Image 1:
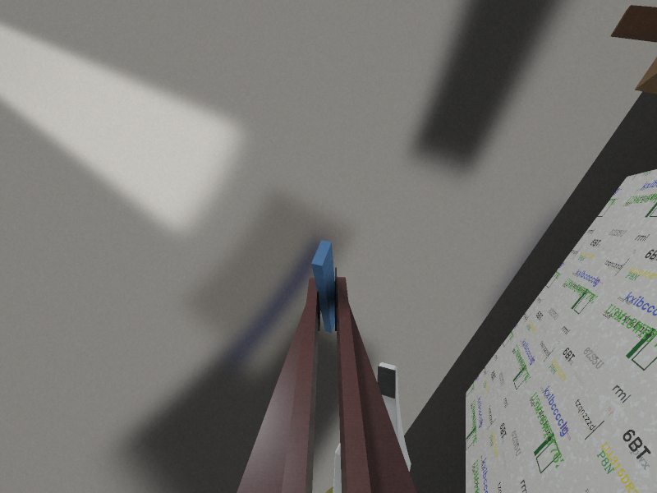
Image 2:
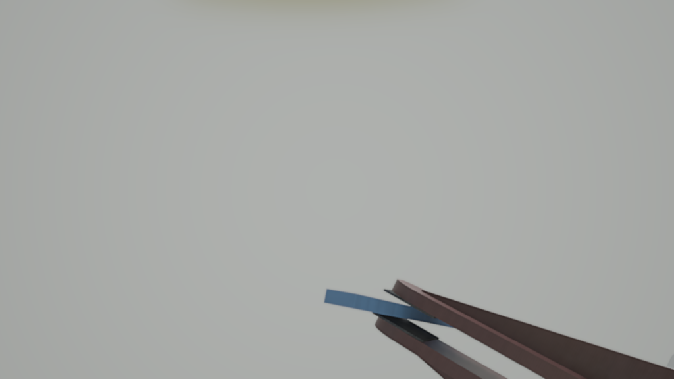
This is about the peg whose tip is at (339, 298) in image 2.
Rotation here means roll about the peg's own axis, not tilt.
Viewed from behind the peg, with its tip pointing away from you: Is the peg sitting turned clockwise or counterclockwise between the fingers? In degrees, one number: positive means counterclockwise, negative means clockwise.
-18
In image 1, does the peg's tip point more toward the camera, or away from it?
Away
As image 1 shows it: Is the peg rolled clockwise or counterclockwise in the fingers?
Clockwise
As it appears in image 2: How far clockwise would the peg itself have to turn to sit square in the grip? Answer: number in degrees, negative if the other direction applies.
+18
